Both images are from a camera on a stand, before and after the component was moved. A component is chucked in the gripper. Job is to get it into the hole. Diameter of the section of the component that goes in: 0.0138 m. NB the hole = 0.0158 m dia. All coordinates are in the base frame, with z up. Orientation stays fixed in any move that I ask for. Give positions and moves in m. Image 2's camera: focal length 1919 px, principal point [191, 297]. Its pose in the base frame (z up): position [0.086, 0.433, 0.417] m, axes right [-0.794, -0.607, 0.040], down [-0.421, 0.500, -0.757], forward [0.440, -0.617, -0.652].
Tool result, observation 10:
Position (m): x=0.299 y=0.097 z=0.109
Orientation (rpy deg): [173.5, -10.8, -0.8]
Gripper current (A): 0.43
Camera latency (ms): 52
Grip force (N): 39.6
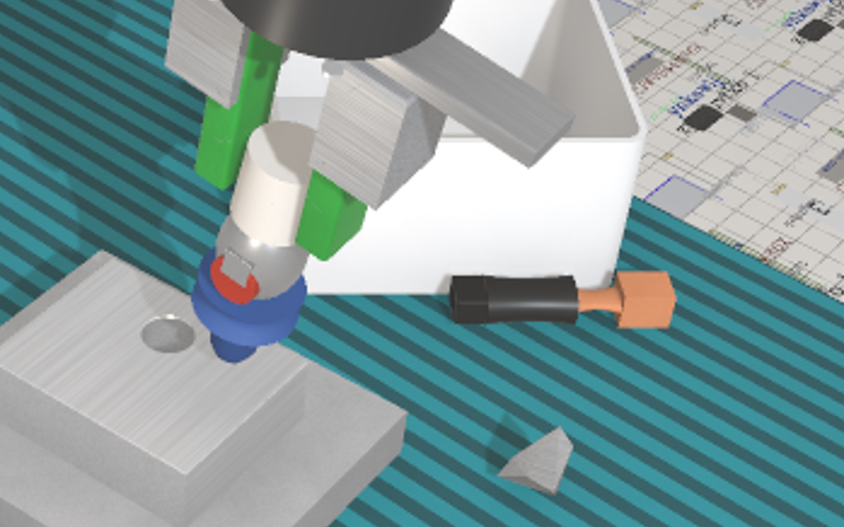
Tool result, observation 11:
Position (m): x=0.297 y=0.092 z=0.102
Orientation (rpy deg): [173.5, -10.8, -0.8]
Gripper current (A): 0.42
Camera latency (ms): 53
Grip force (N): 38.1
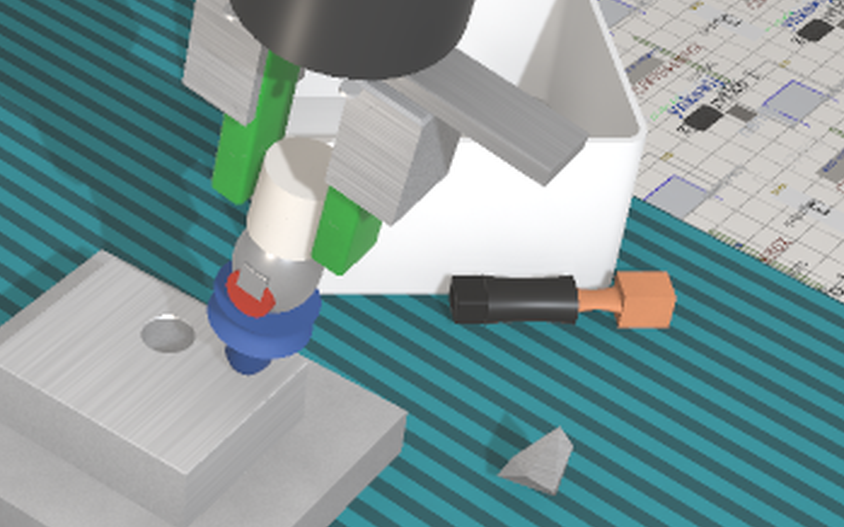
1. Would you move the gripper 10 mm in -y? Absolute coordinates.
x=0.297 y=0.082 z=0.102
